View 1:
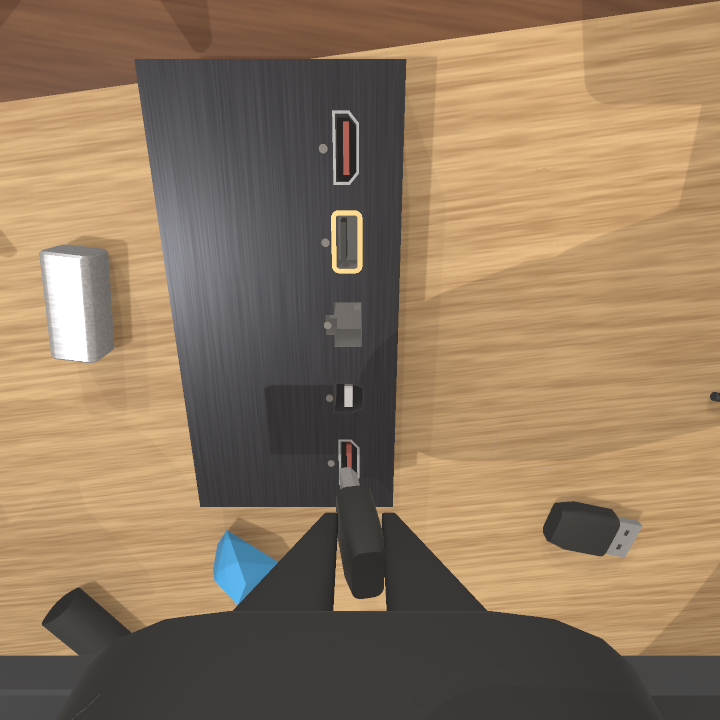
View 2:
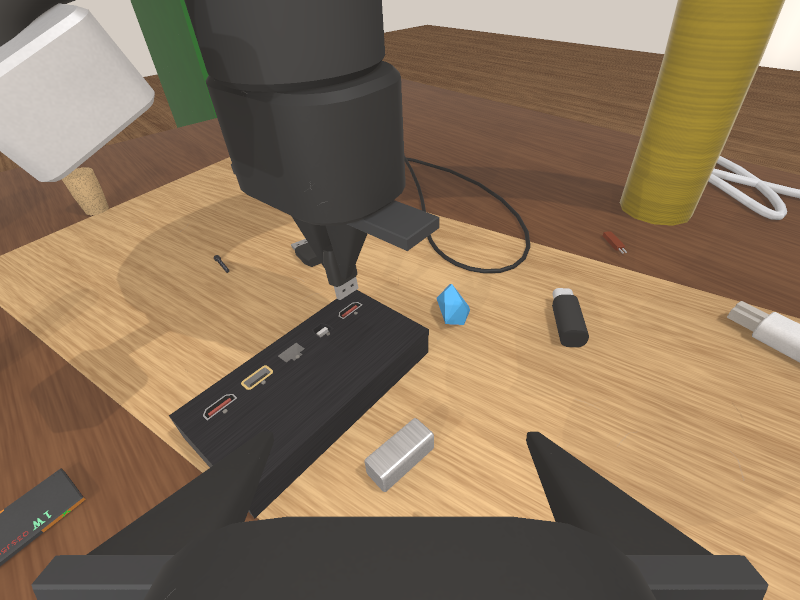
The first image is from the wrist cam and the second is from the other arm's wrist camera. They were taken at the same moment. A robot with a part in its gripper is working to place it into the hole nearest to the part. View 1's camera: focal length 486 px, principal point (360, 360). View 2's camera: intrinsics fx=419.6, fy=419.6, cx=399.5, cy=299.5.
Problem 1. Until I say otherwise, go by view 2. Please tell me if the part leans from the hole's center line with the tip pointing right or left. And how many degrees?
4° right
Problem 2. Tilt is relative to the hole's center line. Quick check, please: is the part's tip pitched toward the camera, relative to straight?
Yes
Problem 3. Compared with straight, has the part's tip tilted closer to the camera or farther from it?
Closer to the camera.
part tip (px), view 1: (348, 488)
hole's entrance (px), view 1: (349, 462)
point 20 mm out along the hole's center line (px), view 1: (347, 507)
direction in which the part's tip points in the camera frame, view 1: [-0.17, -0.41, 0.90]
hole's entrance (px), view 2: (349, 309)
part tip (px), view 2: (346, 293)
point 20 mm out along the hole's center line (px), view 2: (345, 282)
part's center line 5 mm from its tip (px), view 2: (345, 285)
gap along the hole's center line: 12.1 mm
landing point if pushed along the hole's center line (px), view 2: (349, 309)
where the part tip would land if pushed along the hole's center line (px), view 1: (349, 462)
